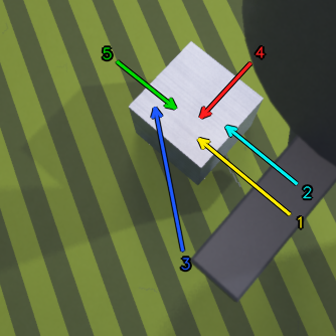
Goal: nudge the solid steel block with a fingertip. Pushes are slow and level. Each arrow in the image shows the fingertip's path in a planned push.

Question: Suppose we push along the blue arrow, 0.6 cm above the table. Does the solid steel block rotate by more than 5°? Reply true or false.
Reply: true

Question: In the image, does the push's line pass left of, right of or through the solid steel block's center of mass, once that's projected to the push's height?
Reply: Left of it

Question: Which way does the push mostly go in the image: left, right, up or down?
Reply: up

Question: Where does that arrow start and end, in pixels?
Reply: From (182, 250) to (155, 108)
